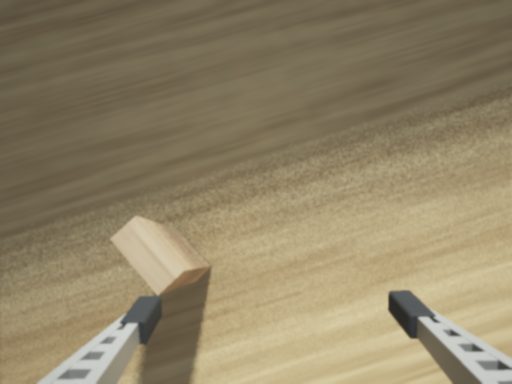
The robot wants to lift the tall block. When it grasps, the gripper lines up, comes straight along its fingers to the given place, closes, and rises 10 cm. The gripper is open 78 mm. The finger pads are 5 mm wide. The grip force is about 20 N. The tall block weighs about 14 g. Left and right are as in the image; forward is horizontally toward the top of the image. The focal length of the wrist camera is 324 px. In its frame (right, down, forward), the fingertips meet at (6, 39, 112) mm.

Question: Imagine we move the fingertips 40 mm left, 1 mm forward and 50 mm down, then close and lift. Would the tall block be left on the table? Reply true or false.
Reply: true
